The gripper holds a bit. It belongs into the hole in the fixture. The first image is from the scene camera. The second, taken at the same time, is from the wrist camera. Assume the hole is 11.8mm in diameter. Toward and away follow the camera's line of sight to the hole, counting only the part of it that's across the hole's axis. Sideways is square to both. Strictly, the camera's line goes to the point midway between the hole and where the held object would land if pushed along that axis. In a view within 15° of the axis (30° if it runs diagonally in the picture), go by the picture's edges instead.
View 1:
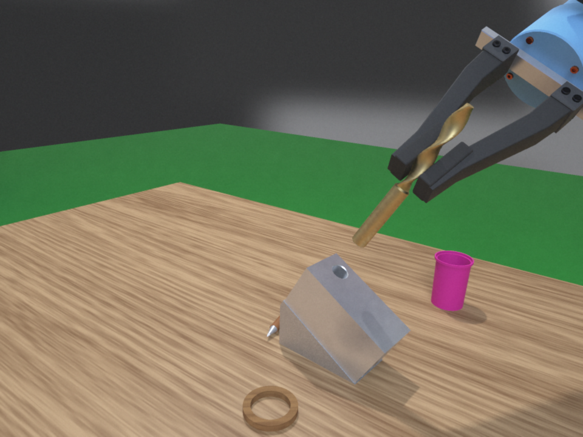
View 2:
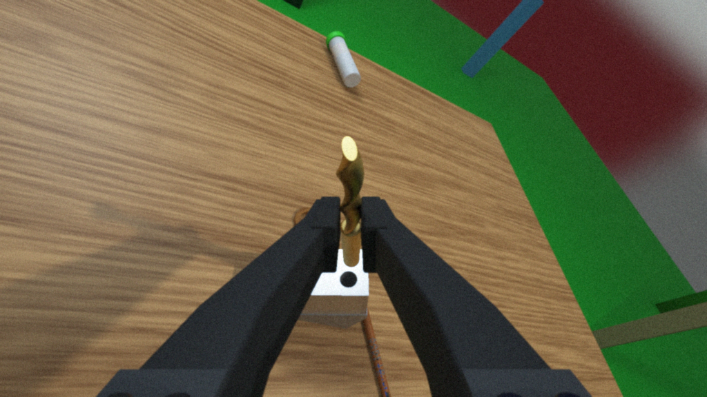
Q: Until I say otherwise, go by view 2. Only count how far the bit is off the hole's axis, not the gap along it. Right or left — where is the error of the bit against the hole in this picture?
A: Right
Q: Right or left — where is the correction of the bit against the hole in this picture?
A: Left
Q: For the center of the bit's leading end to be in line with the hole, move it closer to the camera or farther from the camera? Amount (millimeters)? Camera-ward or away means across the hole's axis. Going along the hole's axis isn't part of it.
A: 0 mm
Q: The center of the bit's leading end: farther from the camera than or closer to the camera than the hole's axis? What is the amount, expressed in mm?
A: 0 mm
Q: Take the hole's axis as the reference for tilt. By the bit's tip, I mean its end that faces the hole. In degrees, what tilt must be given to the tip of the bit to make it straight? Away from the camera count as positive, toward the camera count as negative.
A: -8°
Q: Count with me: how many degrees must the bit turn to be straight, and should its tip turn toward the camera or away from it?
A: 8 degrees, toward the camera.
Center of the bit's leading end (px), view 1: (357, 242)
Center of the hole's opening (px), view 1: (340, 271)
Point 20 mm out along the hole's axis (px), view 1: (354, 252)
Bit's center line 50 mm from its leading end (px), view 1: (404, 185)
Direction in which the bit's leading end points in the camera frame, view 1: [-0.50, 0.72, 0.48]
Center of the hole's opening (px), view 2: (348, 279)
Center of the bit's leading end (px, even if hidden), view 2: (351, 259)
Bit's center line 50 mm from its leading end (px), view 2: (350, 224)
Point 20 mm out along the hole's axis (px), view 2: (348, 265)
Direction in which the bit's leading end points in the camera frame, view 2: [0.00, 0.51, 0.86]
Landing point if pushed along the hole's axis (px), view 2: (351, 279)
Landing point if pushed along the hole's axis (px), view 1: (338, 269)
